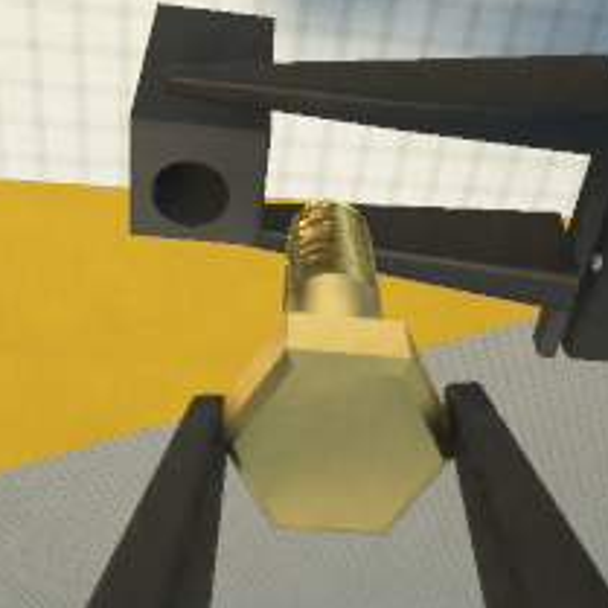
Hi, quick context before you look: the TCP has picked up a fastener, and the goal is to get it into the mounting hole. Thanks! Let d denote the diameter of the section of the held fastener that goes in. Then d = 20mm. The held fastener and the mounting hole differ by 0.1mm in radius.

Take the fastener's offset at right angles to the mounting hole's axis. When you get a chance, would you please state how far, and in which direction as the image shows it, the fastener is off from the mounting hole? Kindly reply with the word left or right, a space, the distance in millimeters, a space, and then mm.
right 34.7 mm
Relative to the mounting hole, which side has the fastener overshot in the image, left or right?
Right
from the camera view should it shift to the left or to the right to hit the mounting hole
to the left
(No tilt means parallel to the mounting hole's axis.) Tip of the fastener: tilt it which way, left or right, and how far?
2° to the left
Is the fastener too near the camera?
Yes
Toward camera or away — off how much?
6.6 mm toward the camera.
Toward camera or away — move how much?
6.6 mm away from the camera.
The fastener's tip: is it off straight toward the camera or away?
Away, by 17°.
